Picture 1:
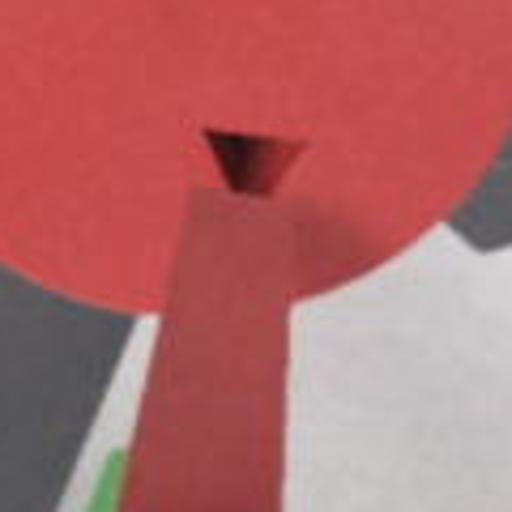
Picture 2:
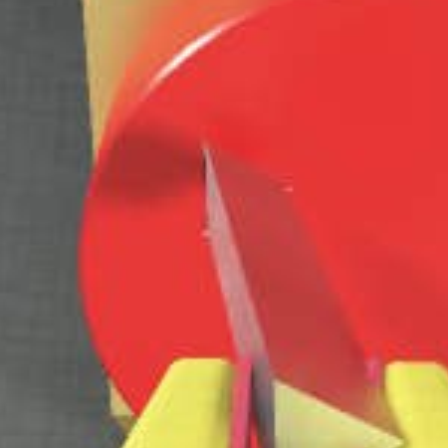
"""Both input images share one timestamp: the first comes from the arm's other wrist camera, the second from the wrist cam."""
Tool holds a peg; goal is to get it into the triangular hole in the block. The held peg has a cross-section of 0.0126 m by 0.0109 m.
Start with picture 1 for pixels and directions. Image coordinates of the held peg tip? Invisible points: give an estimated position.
[239, 222]

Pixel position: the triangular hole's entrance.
[253, 166]

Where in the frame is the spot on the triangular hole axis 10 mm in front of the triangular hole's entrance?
[261, 200]

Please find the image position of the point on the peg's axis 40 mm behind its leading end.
[208, 448]

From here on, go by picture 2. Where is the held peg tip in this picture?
[232, 184]

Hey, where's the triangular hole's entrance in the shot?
[232, 189]

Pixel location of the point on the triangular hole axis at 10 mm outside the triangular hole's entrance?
[232, 217]

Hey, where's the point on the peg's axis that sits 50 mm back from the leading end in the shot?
[274, 310]

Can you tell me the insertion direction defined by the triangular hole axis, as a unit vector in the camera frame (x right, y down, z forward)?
[-0.02, -0.49, 0.87]

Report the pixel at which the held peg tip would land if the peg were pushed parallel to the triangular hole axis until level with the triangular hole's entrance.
[232, 162]

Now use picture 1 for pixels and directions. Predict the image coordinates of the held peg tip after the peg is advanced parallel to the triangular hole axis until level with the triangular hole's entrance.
[233, 192]

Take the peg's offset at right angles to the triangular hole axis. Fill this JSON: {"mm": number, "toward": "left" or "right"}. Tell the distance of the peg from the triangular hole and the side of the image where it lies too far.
{"mm": 3, "toward": "left"}

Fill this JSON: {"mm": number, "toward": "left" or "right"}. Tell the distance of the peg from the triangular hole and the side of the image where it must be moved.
{"mm": 3, "toward": "right"}

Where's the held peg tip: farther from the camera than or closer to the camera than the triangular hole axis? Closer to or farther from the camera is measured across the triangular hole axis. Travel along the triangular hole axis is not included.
Farther

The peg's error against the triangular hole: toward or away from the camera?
Away

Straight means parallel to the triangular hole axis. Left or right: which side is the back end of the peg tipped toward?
Left

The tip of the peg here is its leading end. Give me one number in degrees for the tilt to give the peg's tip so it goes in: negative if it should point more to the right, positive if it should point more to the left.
+9°
